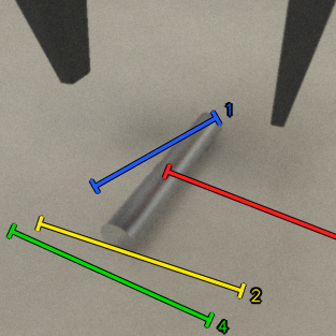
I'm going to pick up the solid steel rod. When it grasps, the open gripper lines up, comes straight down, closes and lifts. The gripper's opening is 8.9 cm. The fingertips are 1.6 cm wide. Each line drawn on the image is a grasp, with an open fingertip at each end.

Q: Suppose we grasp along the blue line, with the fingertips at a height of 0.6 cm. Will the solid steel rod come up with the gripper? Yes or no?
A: No
